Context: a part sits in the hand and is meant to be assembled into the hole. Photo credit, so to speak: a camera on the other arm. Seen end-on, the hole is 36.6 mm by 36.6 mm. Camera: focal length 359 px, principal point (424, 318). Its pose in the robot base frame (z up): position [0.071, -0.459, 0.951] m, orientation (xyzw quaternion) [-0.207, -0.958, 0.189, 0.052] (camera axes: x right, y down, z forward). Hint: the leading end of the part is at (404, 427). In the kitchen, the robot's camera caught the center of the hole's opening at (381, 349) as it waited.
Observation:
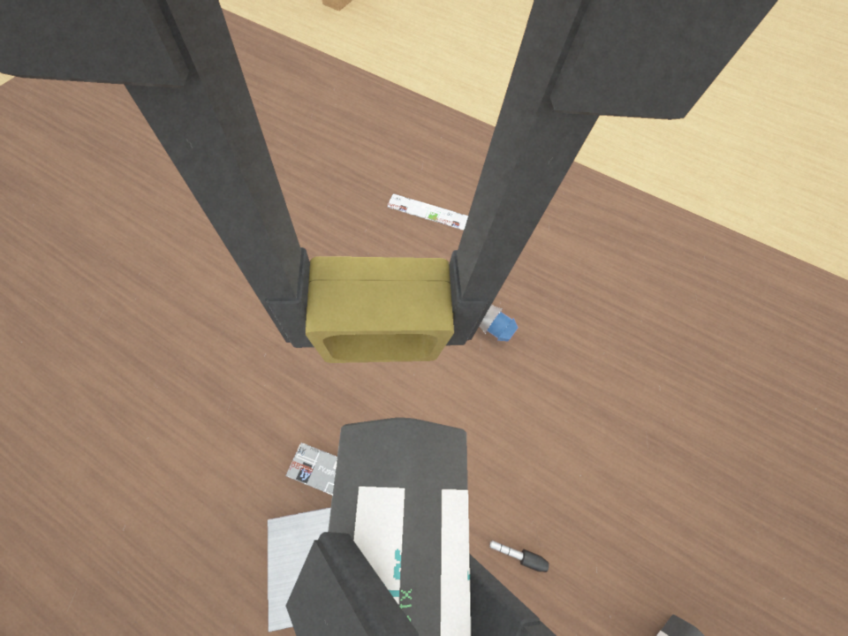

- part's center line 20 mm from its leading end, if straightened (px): (405, 493)
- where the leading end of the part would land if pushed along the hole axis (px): (402, 350)
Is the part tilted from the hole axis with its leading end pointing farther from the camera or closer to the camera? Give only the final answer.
farther
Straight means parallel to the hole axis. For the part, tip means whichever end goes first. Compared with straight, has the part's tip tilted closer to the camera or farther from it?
Farther from the camera.
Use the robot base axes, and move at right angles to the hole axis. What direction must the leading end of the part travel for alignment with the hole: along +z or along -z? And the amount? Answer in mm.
3.9 mm +z
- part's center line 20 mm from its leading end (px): (400, 494)
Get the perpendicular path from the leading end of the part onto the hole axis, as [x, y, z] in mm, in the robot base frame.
[6.7, -2.4, 3.9]
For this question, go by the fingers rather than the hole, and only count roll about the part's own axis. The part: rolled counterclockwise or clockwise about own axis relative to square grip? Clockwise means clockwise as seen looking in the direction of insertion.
clockwise
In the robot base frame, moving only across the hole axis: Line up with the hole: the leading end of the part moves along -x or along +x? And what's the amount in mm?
6.7 mm +x
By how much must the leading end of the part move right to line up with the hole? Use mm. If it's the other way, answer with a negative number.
-7.3
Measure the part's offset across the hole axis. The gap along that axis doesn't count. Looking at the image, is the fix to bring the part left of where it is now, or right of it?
The fix is to bring it left.
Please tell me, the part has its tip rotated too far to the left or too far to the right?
Too far to the right.
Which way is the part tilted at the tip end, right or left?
Right
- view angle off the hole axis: 76°
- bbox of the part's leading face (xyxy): [337, 416, 470, 436]
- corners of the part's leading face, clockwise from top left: (337, 425), (404, 416), (470, 430), (404, 436)
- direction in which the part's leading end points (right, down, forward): [0.03, -0.90, 0.43]
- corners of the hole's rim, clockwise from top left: (318, 334), (441, 333), (427, 359), (334, 361)
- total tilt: 8°
